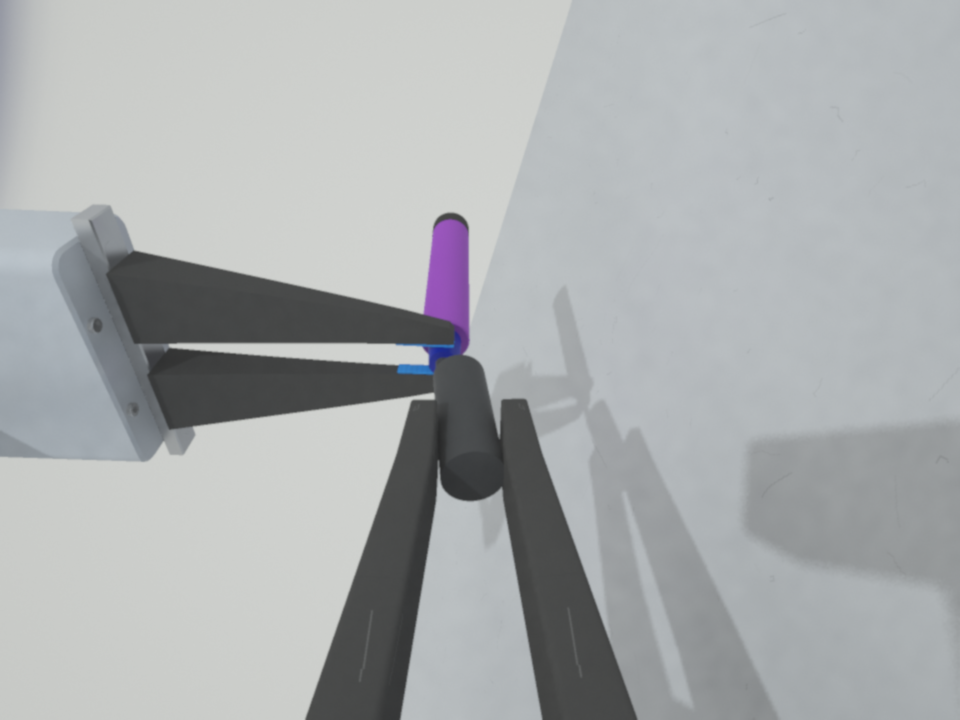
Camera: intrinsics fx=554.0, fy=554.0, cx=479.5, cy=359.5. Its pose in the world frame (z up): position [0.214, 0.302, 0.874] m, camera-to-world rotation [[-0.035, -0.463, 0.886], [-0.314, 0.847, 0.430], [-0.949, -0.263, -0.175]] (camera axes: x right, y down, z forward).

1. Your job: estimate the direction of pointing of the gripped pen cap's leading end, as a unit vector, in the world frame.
[1.00, -0.04, 0.09]
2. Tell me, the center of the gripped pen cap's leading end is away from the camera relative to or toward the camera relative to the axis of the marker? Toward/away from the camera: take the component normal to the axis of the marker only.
toward
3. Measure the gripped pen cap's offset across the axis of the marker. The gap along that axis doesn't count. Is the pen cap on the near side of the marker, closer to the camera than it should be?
Yes
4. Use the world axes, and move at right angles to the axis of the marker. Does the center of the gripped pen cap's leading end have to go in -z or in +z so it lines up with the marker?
+z
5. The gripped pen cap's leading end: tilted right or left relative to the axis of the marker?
left
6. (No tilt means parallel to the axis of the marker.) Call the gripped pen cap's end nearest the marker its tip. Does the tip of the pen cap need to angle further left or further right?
Further right
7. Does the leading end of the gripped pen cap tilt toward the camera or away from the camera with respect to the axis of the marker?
away
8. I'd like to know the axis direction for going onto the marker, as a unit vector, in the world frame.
[0.99, -0.15, 0.04]
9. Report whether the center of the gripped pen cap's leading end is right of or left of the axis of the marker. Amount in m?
0.0051 m right
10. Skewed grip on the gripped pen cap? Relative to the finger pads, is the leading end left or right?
left
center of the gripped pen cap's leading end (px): [459, 376]
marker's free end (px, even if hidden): [442, 380]
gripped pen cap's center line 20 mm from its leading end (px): [464, 413]
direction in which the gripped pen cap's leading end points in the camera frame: [-0.11, -0.51, 0.85]
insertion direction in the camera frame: [-0.02, -0.60, 0.80]
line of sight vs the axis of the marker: 39°
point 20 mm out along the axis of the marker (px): [440, 423]
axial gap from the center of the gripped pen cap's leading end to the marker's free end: 0.0019 m
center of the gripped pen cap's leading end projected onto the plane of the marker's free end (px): [459, 372]
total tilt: 7°
